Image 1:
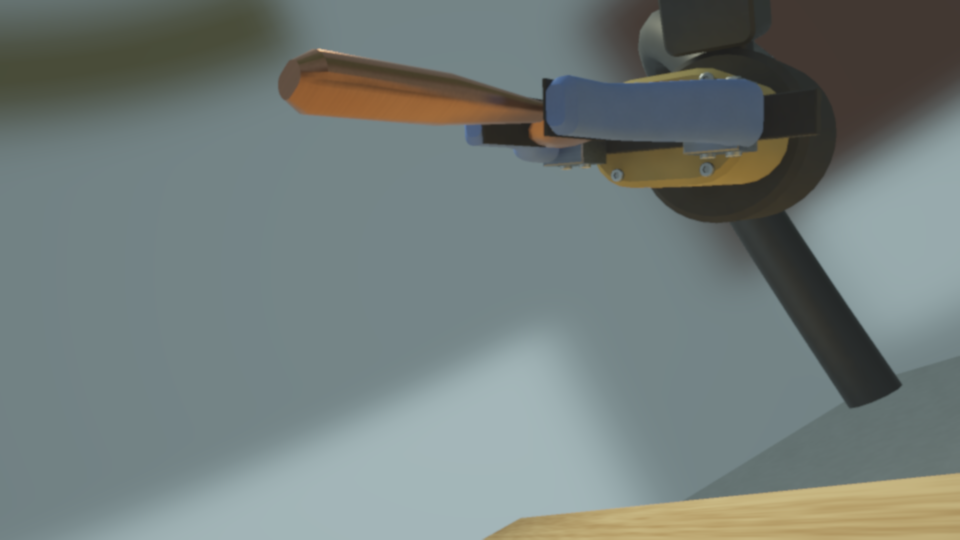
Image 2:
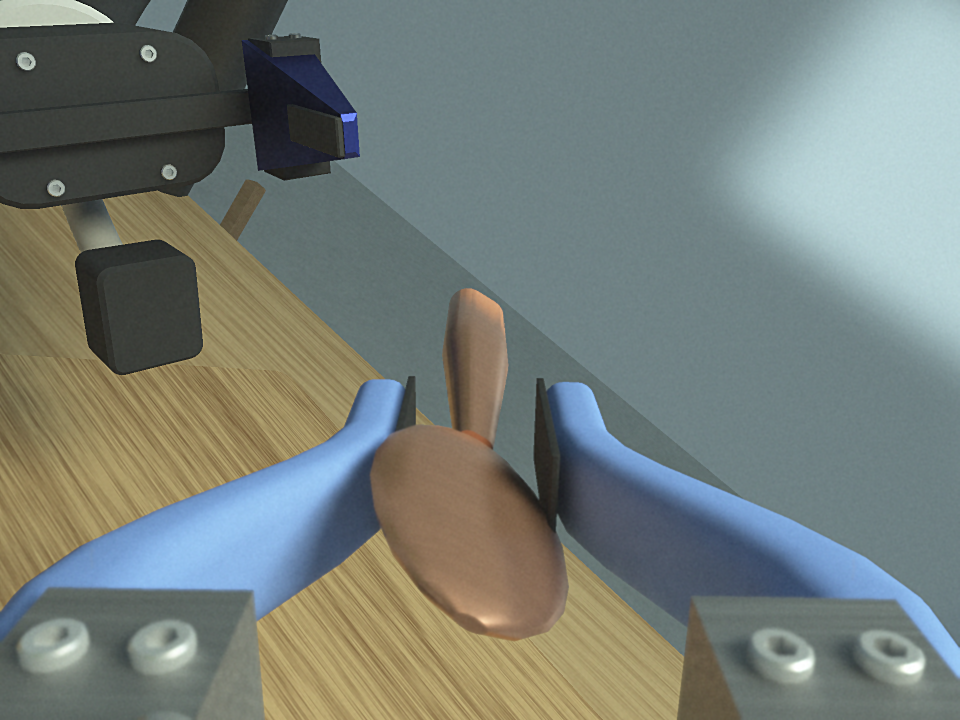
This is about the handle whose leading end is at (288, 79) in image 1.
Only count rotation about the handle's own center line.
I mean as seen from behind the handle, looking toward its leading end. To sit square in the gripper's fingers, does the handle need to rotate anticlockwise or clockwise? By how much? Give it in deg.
Anticlockwise, 32°
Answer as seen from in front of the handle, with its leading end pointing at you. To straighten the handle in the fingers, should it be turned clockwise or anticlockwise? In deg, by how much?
Clockwise, 32°
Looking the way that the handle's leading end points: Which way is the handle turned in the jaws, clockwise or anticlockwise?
Clockwise
